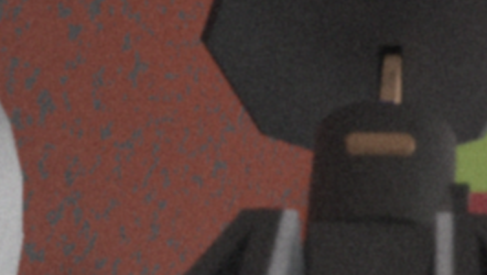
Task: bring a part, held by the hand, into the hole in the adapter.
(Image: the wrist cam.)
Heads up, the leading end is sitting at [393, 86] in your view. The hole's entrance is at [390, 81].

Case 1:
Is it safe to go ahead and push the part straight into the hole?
Yes. It's lined up and straight, so push it straight in.
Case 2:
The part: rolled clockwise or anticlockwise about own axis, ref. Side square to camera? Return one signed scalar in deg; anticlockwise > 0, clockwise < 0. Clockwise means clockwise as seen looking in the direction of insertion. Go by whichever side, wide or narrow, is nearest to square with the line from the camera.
5
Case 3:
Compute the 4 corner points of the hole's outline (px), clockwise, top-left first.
[377, 44], [402, 45], [403, 116], [379, 116]
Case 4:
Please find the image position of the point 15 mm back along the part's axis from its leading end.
[385, 168]
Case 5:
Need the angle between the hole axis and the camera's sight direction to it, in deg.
35
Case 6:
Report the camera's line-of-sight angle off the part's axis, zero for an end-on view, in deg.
36
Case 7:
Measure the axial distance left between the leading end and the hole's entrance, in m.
0.0006
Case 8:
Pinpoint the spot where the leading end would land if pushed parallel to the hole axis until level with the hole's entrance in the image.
[393, 83]
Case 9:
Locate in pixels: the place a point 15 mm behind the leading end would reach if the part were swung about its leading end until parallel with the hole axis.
[385, 168]
